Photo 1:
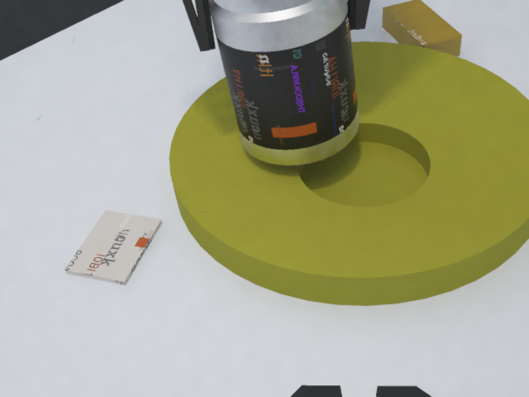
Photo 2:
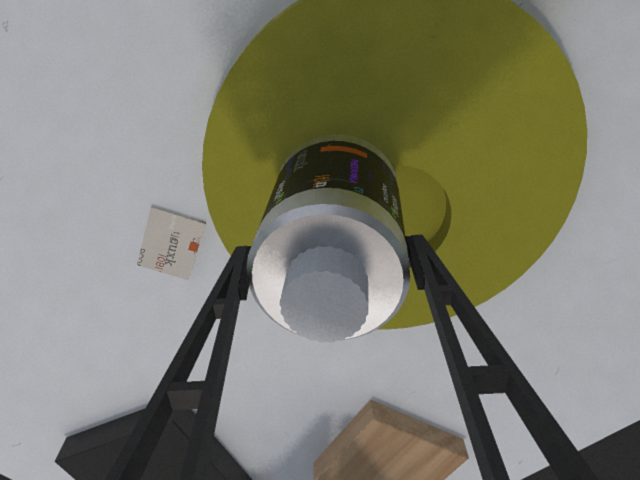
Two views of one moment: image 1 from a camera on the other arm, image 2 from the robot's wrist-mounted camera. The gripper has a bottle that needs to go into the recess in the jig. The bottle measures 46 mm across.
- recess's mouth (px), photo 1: (362, 162)
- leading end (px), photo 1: (300, 131)
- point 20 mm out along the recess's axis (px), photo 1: (363, 118)
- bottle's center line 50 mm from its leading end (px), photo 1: (279, 13)
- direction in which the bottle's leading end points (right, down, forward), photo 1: [0.17, 0.74, 0.65]
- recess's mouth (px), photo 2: (390, 221)
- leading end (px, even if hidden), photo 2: (337, 190)
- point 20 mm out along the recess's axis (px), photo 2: (396, 247)
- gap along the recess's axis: 0.51 cm
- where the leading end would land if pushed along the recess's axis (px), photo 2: (336, 185)
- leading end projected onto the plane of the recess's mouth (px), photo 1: (300, 141)

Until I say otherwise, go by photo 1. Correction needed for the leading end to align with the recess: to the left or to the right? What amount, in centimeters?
right, 2.37 cm

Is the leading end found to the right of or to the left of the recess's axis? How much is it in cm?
left, 2.37 cm

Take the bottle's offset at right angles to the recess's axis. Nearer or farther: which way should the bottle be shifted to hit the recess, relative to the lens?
Nearer

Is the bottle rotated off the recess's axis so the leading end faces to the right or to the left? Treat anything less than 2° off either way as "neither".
right

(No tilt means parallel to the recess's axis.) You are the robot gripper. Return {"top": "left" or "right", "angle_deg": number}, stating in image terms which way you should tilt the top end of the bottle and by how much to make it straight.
{"top": "right", "angle_deg": 5}
